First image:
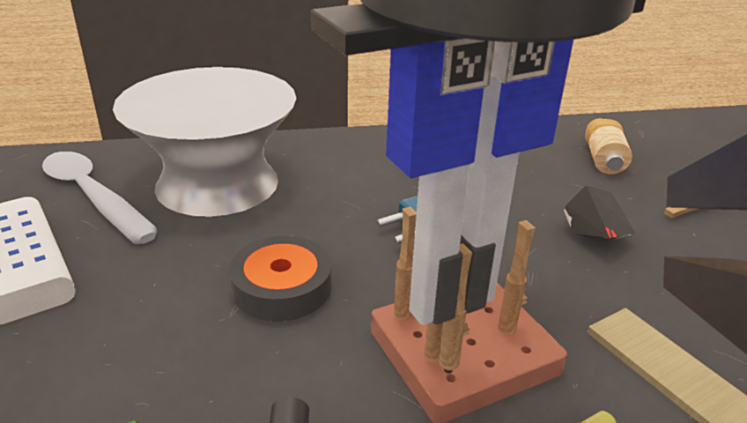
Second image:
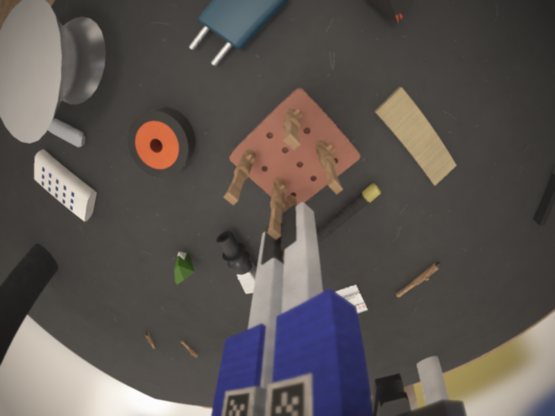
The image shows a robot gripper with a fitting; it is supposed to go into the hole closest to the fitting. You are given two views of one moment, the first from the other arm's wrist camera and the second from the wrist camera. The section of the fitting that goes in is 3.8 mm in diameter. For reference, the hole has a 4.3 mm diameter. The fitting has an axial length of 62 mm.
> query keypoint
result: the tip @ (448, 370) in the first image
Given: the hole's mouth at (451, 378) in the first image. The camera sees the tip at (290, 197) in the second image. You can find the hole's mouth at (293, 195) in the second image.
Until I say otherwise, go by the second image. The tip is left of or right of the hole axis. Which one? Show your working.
Tip at (290, 197), hole at (293, 195)
Gap along the axis ≈ 3.8 mm
Pushed straight in, it lands at (290, 194)
Its miss has a component of 2.3 px left
Scale that way ≈ 1.4 px/mm
Offset = 2.3 / 1.4 = 1.6 mm
So: Left
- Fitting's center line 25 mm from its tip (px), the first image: (453, 325)
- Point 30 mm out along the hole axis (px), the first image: (458, 324)
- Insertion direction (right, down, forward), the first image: [-0.03, 0.84, 0.55]
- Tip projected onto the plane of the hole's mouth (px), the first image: (447, 376)
